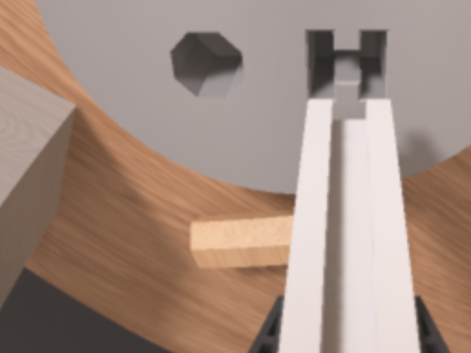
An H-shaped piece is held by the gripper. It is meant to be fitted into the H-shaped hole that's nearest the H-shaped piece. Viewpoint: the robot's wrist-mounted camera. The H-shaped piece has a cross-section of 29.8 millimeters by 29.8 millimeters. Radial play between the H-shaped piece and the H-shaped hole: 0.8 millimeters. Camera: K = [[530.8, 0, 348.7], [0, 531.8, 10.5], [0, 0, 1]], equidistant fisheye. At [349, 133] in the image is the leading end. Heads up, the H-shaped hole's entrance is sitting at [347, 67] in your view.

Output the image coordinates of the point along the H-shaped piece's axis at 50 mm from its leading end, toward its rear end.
[349, 228]
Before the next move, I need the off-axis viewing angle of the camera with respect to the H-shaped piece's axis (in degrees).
36 degrees
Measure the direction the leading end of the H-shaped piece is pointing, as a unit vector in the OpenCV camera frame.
[0.00, -0.38, 0.92]
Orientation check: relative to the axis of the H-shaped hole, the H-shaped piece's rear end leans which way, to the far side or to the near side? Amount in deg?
far side, 1 degree
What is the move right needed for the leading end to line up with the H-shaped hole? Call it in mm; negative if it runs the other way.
-0.9
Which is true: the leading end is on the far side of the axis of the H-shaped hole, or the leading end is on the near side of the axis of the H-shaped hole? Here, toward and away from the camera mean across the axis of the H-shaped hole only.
far side
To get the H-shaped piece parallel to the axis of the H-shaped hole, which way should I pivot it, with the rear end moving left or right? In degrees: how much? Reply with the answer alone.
0 degrees
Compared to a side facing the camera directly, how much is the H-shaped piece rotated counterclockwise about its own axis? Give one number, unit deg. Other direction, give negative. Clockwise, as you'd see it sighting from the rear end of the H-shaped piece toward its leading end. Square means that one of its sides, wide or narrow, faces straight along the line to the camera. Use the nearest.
0
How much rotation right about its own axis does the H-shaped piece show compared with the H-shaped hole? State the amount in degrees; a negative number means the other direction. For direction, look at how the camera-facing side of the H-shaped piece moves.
0
